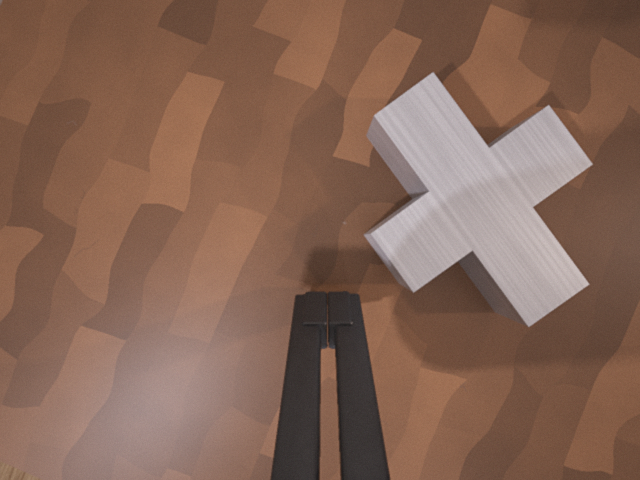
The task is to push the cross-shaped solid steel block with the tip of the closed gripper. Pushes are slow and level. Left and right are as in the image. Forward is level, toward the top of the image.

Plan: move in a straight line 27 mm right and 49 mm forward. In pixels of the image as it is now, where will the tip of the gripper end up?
(394, 182)

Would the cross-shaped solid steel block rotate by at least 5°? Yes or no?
Yes

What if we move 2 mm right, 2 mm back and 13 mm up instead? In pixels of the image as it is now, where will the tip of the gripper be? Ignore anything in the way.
(333, 318)

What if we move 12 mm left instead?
(297, 303)

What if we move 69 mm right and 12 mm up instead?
(518, 312)
